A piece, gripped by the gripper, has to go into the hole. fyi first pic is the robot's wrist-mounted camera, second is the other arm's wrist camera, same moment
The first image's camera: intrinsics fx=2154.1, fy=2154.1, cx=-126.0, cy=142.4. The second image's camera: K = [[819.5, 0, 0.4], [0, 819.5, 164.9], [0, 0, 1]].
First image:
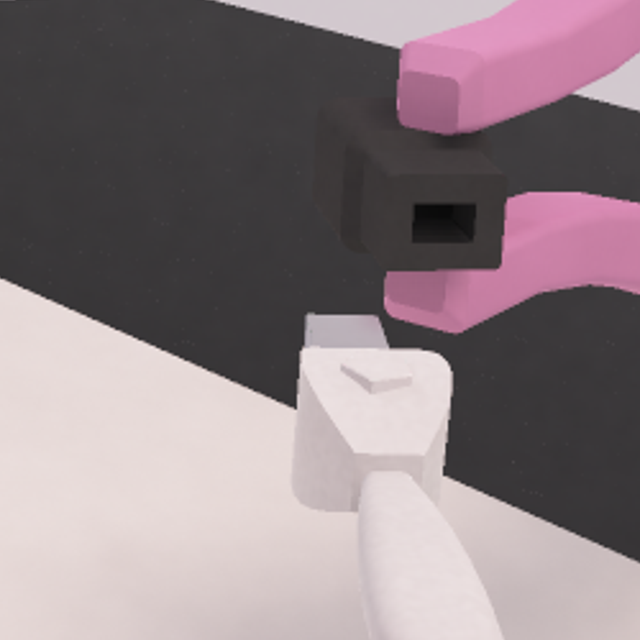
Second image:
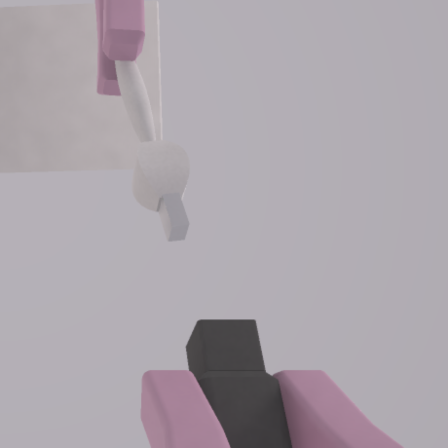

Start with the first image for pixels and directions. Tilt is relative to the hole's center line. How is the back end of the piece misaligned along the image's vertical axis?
Tilted down
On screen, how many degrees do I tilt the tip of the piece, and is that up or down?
7.2°, down
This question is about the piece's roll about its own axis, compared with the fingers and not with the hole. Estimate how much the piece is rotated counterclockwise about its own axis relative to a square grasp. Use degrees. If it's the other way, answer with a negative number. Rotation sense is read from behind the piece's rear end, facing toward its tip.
0.2
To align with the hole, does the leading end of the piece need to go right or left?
Right
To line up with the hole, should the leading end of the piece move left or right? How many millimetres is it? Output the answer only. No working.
15.5 mm right
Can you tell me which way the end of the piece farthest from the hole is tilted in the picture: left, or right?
Left
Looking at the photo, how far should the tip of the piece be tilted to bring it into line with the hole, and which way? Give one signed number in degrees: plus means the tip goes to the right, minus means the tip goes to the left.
-3.7°
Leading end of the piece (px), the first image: (339, 334)
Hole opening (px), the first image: (443, 222)
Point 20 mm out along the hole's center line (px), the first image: (509, 296)
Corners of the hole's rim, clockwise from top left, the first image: (414, 203), (476, 202), (473, 242), (411, 242)
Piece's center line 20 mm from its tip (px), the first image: (382, 468)
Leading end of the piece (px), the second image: (178, 233)
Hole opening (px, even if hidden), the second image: (219, 334)
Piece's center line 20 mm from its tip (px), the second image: (153, 155)
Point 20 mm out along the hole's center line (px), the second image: (201, 226)
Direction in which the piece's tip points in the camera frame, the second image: [0.12, 0.76, -0.63]
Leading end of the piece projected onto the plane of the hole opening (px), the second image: (199, 371)
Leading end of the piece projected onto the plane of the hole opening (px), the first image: (271, 226)
